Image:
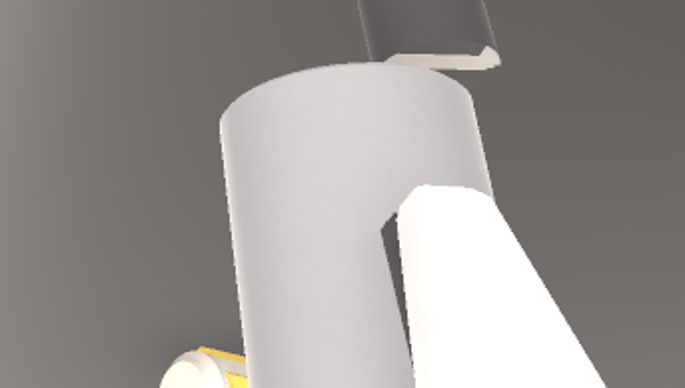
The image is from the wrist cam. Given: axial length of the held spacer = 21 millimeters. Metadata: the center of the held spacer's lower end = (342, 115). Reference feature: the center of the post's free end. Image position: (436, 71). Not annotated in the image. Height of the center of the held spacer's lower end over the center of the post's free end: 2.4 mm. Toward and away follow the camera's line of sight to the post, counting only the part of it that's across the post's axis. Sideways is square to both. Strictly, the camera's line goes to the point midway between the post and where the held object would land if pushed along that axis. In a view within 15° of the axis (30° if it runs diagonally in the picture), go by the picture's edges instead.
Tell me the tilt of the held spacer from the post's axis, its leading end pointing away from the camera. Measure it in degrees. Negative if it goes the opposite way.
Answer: -3
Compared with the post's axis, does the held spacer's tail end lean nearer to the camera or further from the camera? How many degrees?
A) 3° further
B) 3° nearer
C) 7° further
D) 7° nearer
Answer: A
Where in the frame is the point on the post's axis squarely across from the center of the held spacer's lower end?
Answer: (444, 102)
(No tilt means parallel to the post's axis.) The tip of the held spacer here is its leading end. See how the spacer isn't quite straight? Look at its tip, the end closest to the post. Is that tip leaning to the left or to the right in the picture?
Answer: Right
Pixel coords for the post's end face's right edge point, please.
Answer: (500, 60)
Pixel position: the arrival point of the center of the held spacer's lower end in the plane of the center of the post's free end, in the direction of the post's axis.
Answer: (336, 84)
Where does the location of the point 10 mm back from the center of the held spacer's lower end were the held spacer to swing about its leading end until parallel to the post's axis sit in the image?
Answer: (370, 255)
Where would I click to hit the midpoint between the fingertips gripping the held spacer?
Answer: (358, 289)
